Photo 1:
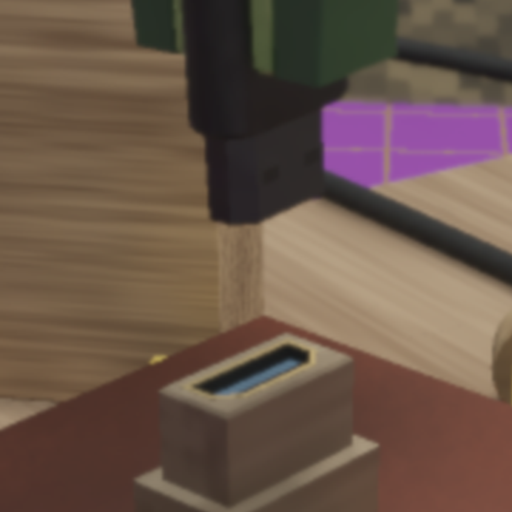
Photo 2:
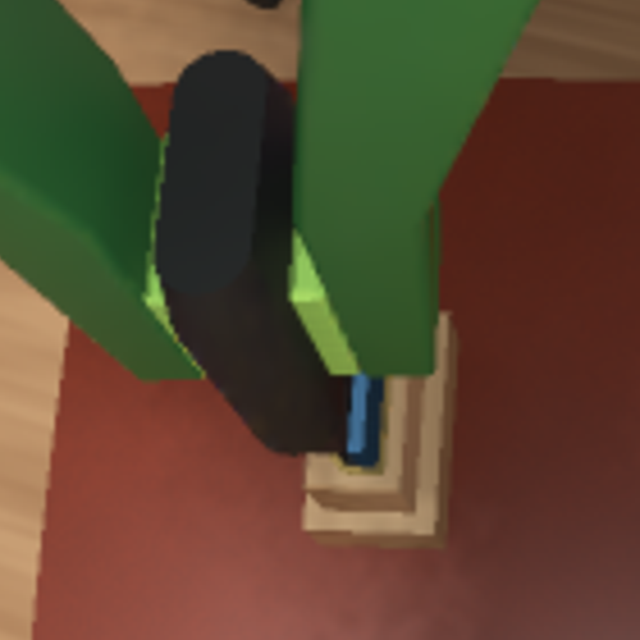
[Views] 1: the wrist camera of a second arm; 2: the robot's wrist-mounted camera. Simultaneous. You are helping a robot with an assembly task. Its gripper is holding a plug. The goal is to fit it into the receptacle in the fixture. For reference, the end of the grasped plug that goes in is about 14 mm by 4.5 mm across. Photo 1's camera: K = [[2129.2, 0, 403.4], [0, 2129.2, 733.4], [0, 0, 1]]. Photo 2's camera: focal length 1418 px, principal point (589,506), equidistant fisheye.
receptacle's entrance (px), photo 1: (257,371)
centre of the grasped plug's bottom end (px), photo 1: (274,204)
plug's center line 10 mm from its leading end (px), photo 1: (270,101)
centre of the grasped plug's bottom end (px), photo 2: (323,372)
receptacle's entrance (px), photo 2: (357,391)
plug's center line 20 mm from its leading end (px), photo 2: (271,279)
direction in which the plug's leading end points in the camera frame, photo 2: [0.00, 0.23, 0.97]
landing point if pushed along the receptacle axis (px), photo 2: (359,424)
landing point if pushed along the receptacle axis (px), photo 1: (275,360)

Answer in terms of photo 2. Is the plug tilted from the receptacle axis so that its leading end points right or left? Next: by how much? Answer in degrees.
2 degrees left

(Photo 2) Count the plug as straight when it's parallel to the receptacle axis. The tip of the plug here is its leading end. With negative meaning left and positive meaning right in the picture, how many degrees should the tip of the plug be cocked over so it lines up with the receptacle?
2°

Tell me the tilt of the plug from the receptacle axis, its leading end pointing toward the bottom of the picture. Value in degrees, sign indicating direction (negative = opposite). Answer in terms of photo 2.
1

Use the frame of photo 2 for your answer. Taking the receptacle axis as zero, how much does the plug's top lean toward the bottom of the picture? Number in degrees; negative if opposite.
-1

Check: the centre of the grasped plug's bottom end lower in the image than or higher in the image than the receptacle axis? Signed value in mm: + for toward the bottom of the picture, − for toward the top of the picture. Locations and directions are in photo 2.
3.1

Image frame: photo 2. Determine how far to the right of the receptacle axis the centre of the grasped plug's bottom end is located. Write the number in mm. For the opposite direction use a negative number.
0.3

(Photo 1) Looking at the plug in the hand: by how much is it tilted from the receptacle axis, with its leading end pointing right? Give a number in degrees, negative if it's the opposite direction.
2
